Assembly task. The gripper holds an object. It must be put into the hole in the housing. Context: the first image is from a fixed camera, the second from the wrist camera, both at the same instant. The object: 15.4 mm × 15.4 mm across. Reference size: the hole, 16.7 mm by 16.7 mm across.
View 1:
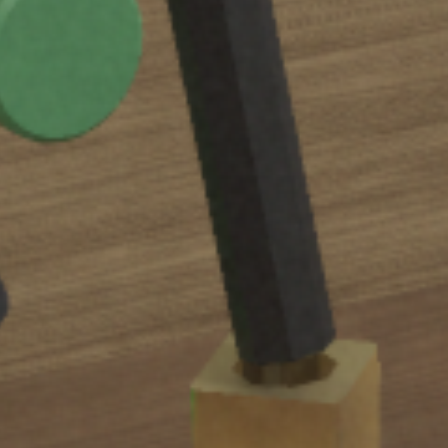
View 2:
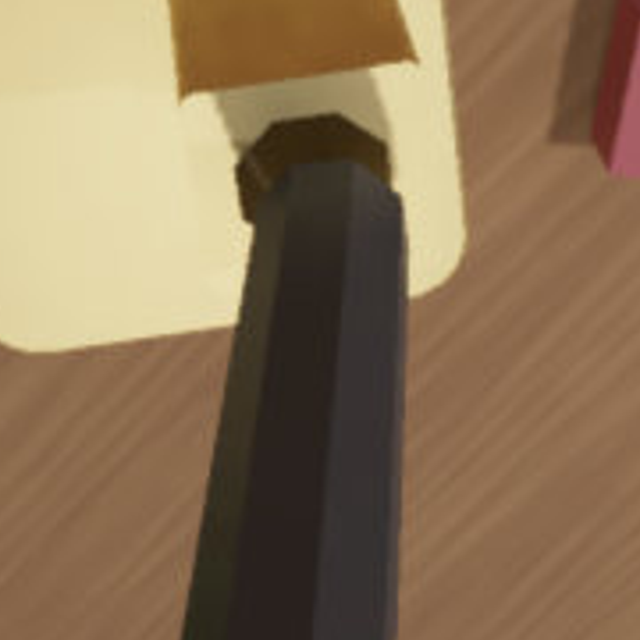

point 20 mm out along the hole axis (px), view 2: [339, 303]
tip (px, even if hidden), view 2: [333, 222]
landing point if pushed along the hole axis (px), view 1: [288, 372]
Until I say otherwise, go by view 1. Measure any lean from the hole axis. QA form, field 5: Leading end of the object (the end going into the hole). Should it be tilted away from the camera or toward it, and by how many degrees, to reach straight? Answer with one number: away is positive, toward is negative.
6°
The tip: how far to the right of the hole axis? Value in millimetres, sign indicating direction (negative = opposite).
0.5
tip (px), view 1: [287, 349]
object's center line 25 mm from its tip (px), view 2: [317, 377]
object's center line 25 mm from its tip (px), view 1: [259, 206]
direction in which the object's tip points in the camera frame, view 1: [0.18, 0.93, 0.32]
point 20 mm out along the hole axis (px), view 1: [282, 254]
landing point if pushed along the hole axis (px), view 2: [328, 199]
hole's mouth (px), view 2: [313, 182]
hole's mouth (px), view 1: [285, 366]
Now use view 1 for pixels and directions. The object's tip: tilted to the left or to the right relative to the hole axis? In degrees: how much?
right, 9°
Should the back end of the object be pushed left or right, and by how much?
Right, 9°
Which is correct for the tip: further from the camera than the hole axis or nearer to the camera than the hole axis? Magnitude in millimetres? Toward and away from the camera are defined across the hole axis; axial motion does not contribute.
nearer, 2.7 mm
